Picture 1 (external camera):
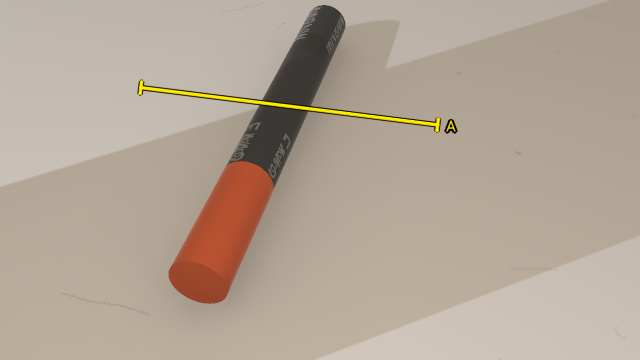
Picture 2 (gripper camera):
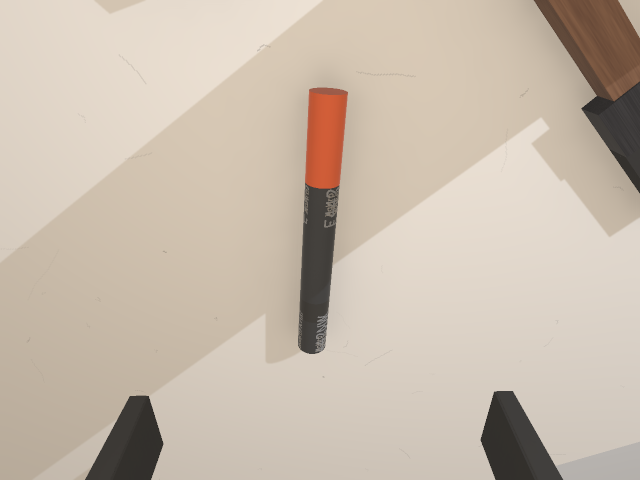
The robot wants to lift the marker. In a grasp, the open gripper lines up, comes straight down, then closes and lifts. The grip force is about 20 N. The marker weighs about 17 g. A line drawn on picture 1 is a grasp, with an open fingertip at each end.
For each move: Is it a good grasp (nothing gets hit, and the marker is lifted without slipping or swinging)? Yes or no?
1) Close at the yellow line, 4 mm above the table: Yes
